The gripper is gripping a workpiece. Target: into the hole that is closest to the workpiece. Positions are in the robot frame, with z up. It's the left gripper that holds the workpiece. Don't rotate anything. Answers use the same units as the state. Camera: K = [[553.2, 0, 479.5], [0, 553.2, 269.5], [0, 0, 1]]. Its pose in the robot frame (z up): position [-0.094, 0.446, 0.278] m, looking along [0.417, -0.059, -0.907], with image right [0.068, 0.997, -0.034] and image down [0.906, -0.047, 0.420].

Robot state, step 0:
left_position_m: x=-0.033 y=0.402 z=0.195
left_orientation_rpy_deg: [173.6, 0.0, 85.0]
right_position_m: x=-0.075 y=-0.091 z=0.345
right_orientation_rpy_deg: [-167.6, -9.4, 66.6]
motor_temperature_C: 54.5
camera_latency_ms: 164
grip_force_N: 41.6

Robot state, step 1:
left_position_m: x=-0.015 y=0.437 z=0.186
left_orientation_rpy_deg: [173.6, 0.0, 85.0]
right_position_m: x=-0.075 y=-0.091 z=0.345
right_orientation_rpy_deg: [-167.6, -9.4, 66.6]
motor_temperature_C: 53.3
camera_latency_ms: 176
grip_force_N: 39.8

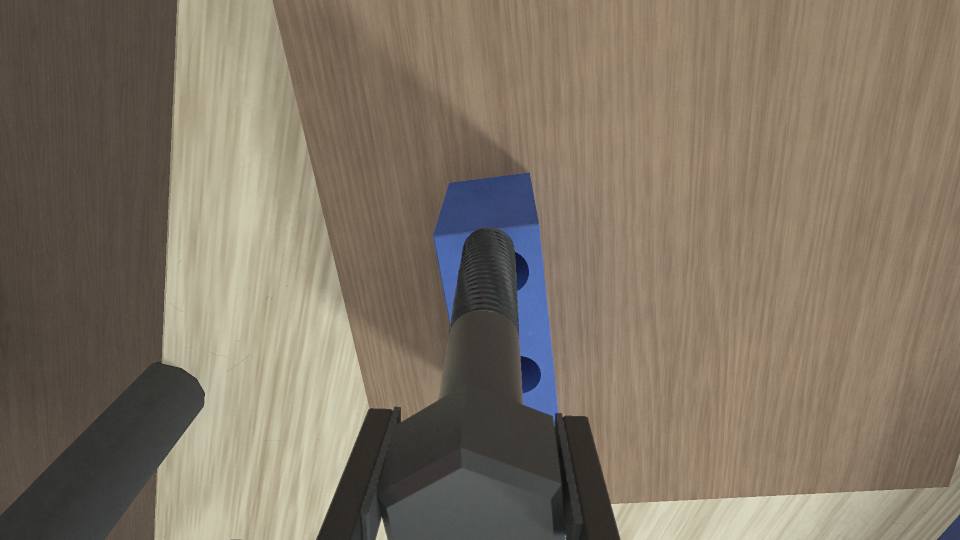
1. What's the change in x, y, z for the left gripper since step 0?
x=0.018 y=0.035 z=-0.009
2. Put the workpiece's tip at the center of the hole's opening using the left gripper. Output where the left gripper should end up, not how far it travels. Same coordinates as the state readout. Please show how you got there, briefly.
Now at x=-0.015 y=0.437 z=0.186
Move by x=0.014 y=0.005 z=-0.011
x: -0.015 + 0.014 = -0.001
y: 0.437 + 0.005 = 0.442
z: 0.186 - 0.011 = 0.175
Answer: x=-0.001 y=0.442 z=0.175
